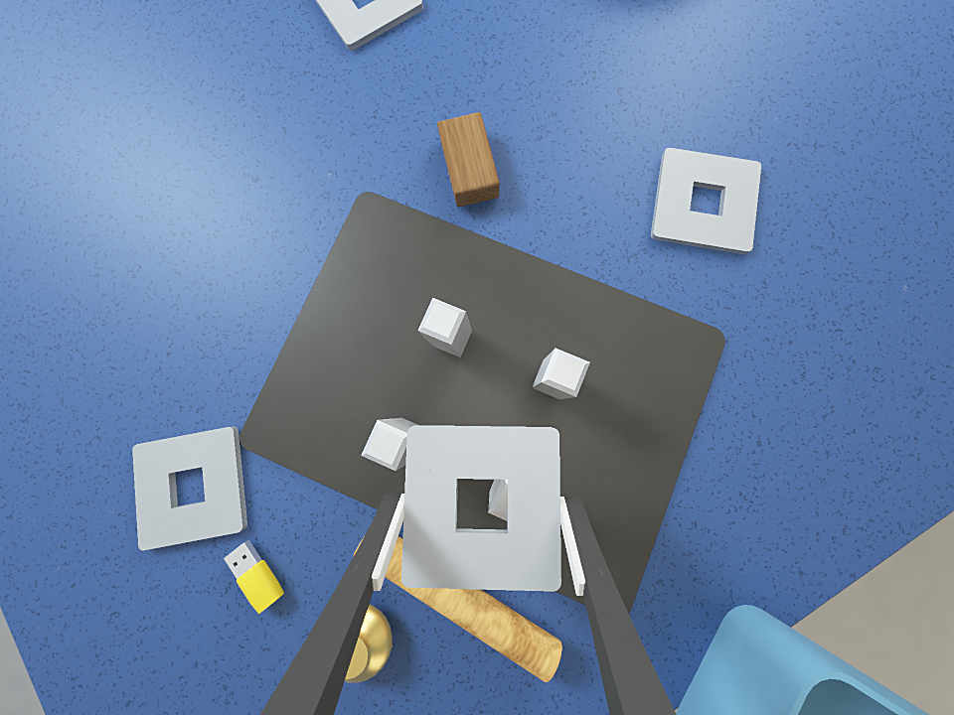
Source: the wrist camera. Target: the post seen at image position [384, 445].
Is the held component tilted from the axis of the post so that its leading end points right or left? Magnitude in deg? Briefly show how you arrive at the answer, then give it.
Leading end at (482, 502)
10 mm back along its center line: (481, 510)
If it were straight, that would be at (481, 510)
The difference has a component of 0.2 px left
At about 3.11 px/mm, that's 0.2 / 3.11 = 0.1 mm
Its tail end leans asin(0.1 / 10) = 1° that way, so its leading end points right
Answer: Right, 1 degree
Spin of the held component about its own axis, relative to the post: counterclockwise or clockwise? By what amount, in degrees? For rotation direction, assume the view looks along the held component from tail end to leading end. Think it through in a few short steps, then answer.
Across its leading end, its midline runs from (407, 501) to (558, 504)
Matched to the post, that would run from (413, 472) to (552, 534)
So it's rolled about 22° counterclockwise
Answer: Counterclockwise, 22 degrees
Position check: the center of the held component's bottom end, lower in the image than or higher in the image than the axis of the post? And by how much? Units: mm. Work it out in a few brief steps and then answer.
Leading end at (482, 502), post at (384, 445)
Gap along the axis ≈ 16.9 mm
Pushed straight on, it lands at (483, 492)
Its miss has a component of 46.7 px toward the bottom of the picture
Scale that way ≈ 2.62 px/mm
Offset = 46.7 / 2.62 = 17.8 mm
Answer: Lower, 17.8 mm
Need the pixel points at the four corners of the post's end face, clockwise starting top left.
(378, 426), (403, 438), (391, 464), (366, 453)
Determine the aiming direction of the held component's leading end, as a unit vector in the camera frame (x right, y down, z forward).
[0.03, 0.14, 0.99]
